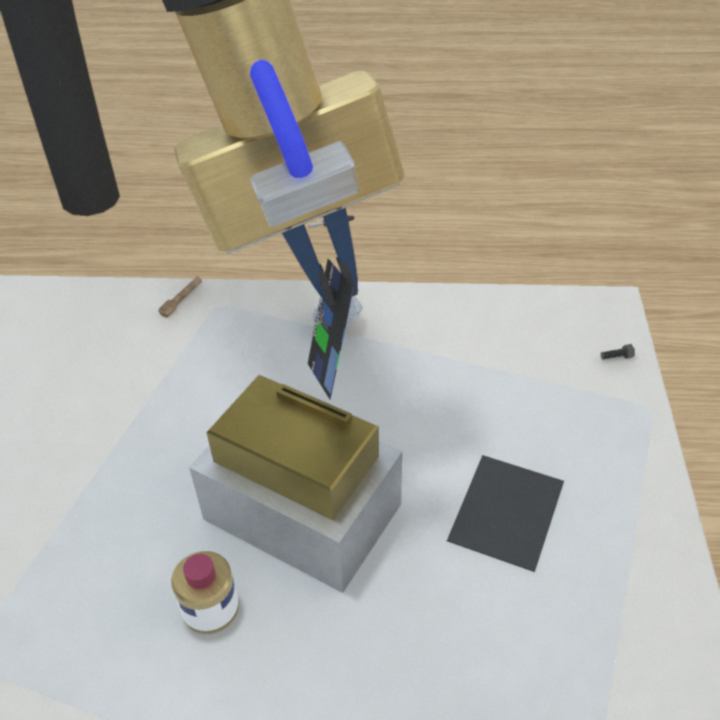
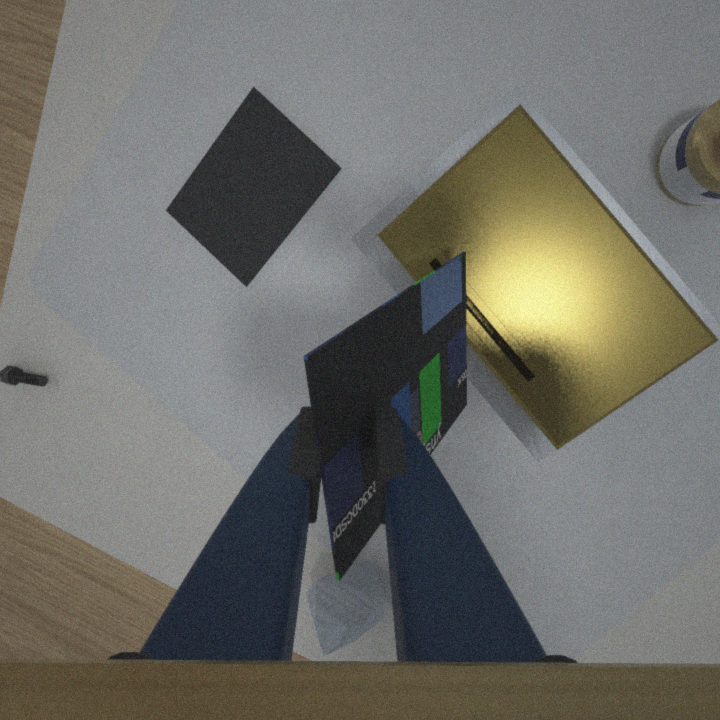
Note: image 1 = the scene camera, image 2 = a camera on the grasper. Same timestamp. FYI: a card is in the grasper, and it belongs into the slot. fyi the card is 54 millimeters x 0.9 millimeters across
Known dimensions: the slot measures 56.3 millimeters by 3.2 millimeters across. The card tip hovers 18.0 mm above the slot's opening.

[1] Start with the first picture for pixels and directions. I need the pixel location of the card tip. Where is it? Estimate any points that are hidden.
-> [318, 381]
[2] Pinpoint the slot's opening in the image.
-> [313, 402]
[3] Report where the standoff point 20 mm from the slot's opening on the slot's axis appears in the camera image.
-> [311, 384]
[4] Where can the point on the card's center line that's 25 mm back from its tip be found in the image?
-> [324, 351]
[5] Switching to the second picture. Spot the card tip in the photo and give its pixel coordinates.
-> [465, 332]
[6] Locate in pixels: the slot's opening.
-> [481, 319]
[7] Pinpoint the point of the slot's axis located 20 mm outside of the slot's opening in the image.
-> [483, 325]
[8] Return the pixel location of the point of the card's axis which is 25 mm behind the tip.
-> [437, 361]
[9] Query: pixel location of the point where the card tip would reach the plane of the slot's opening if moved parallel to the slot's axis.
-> [465, 327]
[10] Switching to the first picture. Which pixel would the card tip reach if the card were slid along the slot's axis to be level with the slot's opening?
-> [319, 397]
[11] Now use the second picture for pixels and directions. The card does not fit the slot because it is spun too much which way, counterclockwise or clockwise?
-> clockwise
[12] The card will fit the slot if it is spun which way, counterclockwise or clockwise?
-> counterclockwise
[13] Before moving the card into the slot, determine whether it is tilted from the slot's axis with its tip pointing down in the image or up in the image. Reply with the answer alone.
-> Up
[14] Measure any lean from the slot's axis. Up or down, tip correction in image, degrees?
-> Down 15°
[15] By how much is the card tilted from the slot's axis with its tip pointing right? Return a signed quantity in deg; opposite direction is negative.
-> +18
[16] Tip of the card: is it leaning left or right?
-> Right.
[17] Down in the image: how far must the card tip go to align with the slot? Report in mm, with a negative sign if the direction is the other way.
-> -3
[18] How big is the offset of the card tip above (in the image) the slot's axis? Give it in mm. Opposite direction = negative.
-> -3
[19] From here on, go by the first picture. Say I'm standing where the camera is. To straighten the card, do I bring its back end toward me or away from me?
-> Toward
